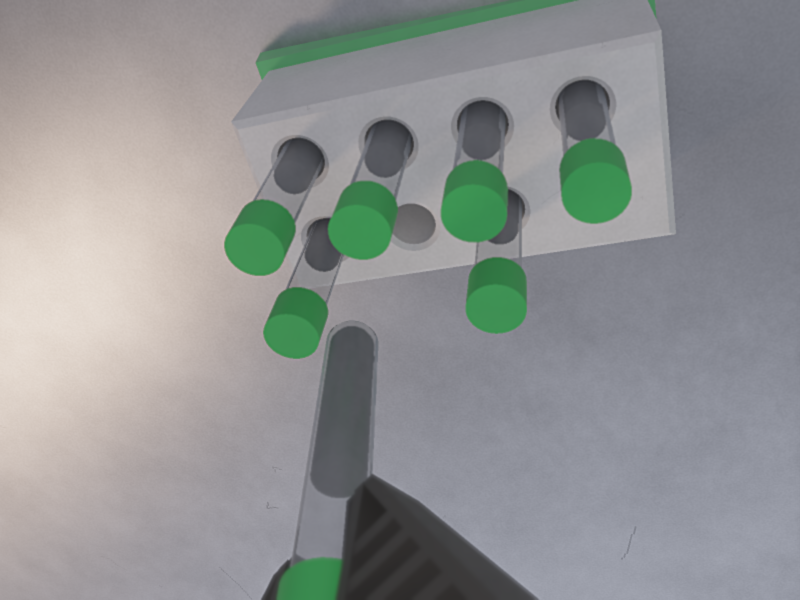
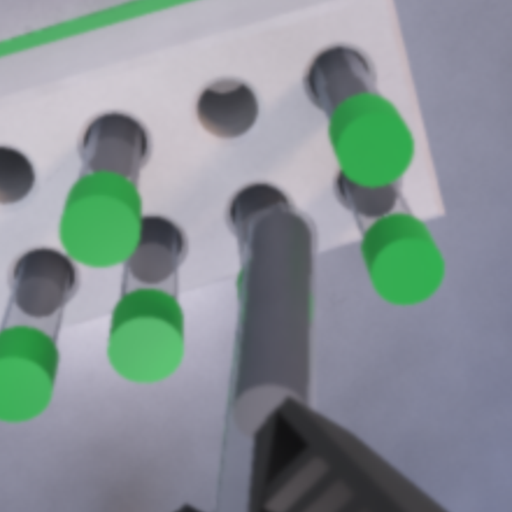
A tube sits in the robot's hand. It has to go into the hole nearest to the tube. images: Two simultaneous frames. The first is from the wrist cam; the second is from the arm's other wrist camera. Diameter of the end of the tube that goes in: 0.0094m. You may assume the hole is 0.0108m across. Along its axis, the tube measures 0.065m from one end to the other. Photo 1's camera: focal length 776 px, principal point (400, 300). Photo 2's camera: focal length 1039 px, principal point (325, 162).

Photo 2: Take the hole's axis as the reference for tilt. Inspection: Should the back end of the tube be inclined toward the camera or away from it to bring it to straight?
The back end should be inclined 7° toward the camera.
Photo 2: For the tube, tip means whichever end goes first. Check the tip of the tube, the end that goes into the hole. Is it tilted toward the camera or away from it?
Toward the camera
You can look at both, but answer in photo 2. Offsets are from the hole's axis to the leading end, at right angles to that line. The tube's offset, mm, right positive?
5.2 mm
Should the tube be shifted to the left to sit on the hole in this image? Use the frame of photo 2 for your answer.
Yes
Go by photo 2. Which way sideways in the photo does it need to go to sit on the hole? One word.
left
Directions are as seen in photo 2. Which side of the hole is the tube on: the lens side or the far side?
the far side
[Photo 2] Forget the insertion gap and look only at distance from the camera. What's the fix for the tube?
Move it toward the camera.
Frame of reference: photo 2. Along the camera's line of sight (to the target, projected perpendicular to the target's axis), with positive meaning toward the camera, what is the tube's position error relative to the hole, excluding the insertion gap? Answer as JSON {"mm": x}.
{"mm": -3.2}
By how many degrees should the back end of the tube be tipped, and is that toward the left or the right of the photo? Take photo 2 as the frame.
8°, toward the right.
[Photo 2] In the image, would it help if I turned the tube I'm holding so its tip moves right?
No
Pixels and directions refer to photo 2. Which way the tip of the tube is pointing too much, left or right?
It points too much to the right.
